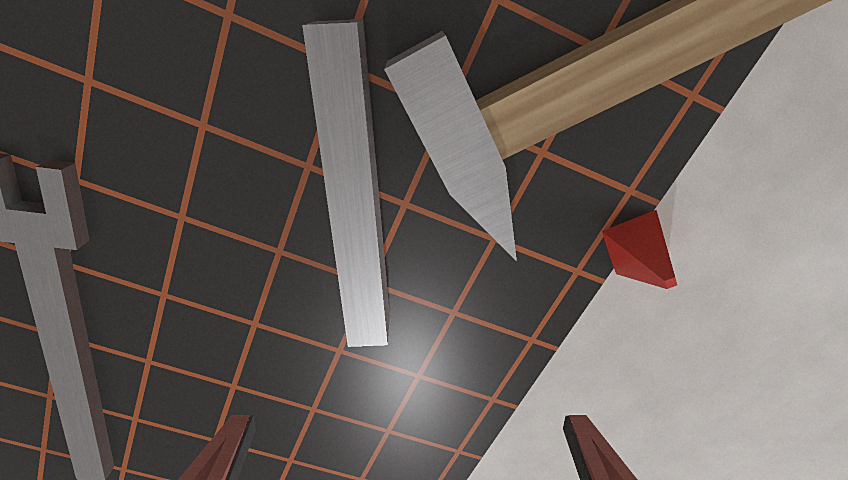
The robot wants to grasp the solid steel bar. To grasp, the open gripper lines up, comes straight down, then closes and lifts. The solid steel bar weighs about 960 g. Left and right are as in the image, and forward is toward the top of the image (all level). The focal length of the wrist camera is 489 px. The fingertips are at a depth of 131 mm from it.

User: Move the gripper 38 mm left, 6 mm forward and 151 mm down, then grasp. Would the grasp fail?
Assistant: No.

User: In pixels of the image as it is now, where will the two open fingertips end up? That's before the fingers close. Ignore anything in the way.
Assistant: (264, 193) and (419, 195)

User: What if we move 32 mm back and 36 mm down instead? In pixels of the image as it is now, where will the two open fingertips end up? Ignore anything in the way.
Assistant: (297, 406) and (525, 407)

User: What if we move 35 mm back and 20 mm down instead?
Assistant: (288, 449) and (534, 449)

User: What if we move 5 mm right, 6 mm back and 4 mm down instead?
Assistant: (280, 425) and (573, 425)

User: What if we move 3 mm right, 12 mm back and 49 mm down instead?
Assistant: (307, 339) and (531, 340)

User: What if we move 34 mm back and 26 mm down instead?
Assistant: (292, 435) and (530, 435)

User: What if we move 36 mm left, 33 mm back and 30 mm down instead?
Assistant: (192, 422) and (428, 422)

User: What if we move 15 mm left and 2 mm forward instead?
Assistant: (197, 417) and (510, 417)
